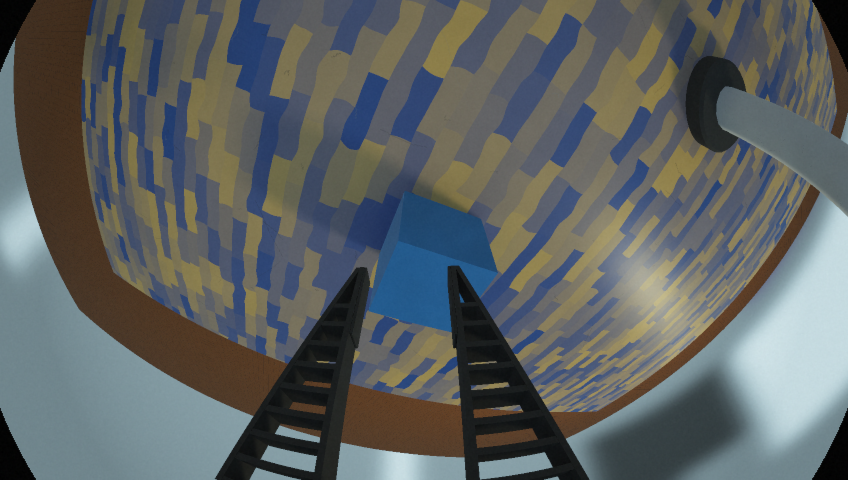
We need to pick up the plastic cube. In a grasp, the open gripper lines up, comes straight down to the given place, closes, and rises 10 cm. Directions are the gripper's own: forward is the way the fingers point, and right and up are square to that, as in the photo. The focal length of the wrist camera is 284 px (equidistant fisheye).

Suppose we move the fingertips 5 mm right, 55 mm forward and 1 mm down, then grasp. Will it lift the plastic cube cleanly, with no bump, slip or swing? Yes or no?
No

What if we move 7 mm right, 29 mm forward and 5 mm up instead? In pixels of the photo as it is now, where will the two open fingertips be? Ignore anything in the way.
(387, 231) and (456, 229)

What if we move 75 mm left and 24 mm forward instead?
(258, 247) and (311, 246)

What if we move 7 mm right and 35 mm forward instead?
(390, 234) and (455, 232)

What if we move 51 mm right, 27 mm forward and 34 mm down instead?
(466, 284) and (523, 282)

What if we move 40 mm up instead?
(354, 200) and (449, 197)

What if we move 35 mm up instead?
(357, 209) and (450, 206)

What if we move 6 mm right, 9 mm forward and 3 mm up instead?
(383, 257) and (459, 255)
